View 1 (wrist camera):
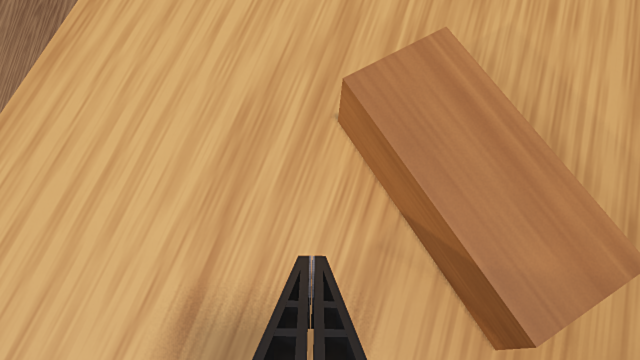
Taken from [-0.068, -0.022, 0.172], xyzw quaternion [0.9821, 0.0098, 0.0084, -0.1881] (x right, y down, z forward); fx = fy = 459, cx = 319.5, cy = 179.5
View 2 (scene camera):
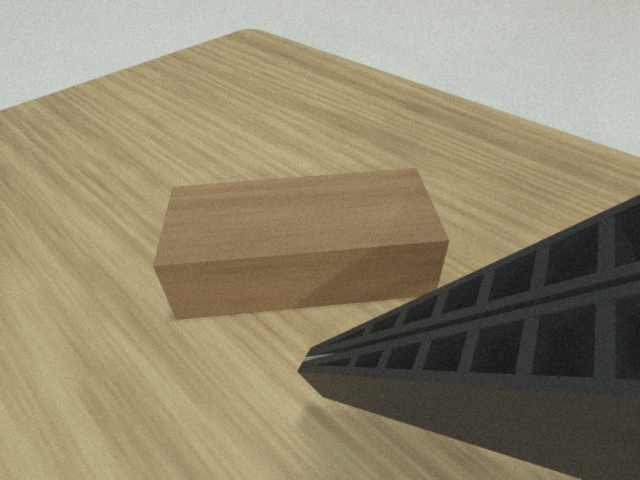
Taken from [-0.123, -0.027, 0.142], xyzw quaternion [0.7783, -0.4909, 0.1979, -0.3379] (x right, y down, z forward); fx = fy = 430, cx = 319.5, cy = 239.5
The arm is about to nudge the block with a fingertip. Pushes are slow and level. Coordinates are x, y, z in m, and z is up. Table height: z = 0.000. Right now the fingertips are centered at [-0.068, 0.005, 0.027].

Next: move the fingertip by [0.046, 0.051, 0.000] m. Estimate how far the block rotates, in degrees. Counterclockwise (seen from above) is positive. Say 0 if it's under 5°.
-25
